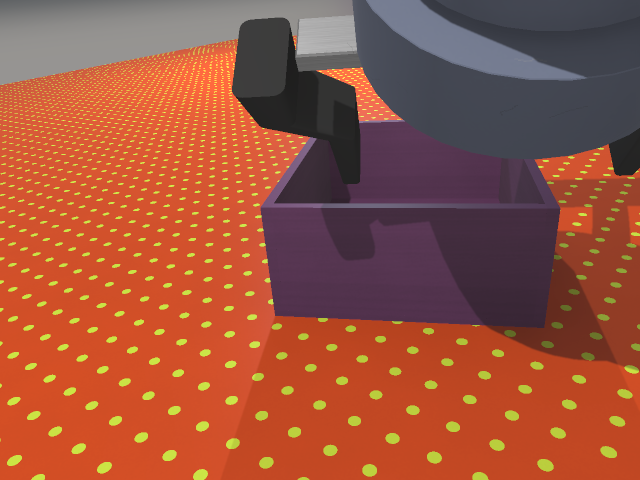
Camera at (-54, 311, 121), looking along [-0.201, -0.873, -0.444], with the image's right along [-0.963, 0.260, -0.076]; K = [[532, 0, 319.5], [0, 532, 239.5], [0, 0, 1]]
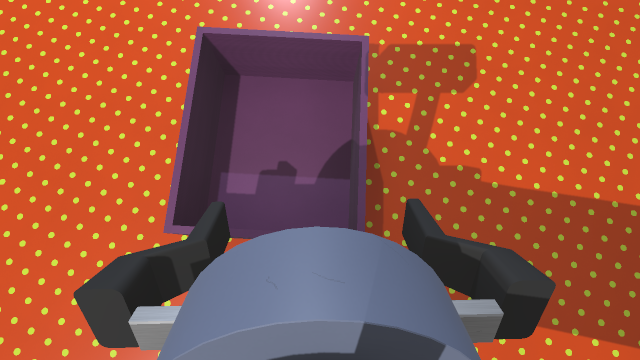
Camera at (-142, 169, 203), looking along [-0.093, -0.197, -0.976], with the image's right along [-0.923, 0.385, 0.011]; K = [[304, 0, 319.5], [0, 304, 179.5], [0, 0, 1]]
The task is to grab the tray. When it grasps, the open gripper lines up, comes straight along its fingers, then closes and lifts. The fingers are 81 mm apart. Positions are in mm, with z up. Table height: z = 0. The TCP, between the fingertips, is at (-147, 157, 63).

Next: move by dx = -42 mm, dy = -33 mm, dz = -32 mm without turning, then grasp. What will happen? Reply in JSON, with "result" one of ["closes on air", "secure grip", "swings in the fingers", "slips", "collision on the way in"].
{"result": "secure grip"}

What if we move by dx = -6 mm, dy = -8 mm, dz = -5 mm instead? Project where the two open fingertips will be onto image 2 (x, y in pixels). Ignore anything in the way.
(236, 200) and (404, 198)
